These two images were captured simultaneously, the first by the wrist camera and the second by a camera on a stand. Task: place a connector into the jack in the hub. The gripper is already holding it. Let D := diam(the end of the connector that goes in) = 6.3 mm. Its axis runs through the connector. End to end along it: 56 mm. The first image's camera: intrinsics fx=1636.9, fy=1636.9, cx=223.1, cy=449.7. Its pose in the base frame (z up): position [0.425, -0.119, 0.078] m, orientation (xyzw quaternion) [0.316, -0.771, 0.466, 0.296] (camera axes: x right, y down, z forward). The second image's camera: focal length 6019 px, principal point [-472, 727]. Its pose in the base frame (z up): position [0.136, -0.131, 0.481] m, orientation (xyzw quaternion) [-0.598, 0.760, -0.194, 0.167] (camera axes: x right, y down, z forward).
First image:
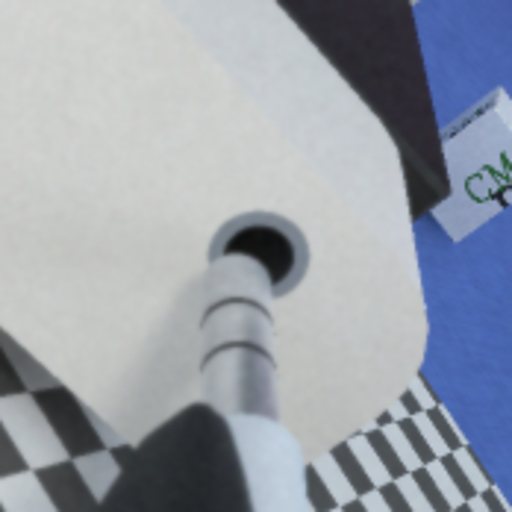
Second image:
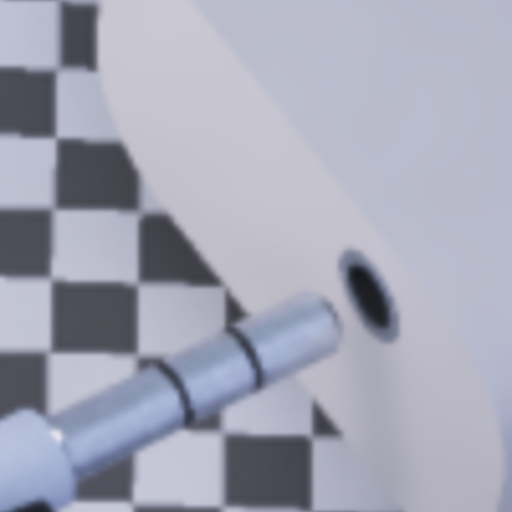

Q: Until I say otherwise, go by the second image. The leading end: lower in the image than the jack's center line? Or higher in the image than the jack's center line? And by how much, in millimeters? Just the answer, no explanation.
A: 0.0 mm

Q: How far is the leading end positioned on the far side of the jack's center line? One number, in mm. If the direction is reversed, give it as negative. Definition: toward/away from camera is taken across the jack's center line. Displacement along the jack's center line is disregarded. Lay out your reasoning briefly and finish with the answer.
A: The second image: leading end at [327, 317], jack at [369, 295]
The first image: leading end at [235, 281], jack at [258, 256]
Let g be the gap along the axis, d the offset away from the second image's camera, and s the offset downward in the second image
s ≈ 0.0 mm
In the second image it looks 4.2 mm out along the axis: 0.92 g + 0.38 d = 4.2
In the first image it looks -2.1 mm across the axis (right is positive): -0.97 d + 0.24 s = -2.1
Solving: g = 3.7 mm, d = 2.2 mm
Answer: 2.2

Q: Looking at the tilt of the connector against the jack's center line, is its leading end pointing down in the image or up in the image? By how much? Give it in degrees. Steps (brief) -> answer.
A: Leading end at [327, 317]
30 mm back along its center line: [46, 457]
If it were straight, that would be at [45, 465]
The difference has a component of 7.0 px up in the image
At about 11.32 px/mm, that's 7.0 / 11.32 = 0.6 mm
Its rear end leans asin(0.6 / 30) = 1° that way, so its leading end points down in the image
Answer: Down, 1°

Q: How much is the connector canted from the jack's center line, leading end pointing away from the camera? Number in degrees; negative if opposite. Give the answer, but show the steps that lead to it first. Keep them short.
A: Leading end at [327, 317]
30 mm back along its center line: [46, 457]
If it were straight, that would be at [45, 465]
The difference has a component of 3.7 px toward the camera
At about 3.72 px/mm, that's 3.7 / 3.72 = 1.0 mm
Its rear end leans asin(1.0 / 30) = 2° that way, so its leading end points away from the camera
Answer: 2
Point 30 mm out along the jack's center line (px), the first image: [259, 442]
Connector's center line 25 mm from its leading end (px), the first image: [240, 430]
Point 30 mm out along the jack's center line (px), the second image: [87, 443]
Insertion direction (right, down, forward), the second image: [0.86, -0.45, 0.23]
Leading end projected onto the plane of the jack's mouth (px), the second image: [361, 300]
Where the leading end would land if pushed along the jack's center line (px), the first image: [235, 261]

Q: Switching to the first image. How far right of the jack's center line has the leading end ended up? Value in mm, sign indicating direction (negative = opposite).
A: -2.1

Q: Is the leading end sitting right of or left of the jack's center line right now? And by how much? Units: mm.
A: Left, 2.1 mm
